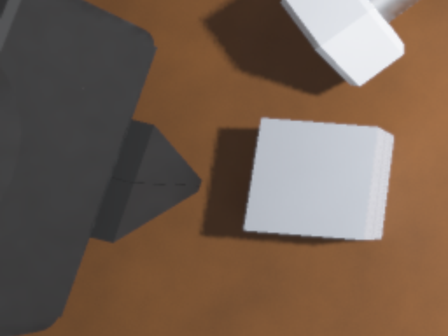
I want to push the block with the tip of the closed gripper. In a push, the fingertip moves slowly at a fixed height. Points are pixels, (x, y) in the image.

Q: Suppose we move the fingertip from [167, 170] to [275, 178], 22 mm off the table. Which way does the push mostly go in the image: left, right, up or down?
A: right

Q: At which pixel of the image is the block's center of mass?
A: [323, 180]

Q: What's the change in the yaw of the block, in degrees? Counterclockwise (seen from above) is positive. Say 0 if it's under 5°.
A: 0
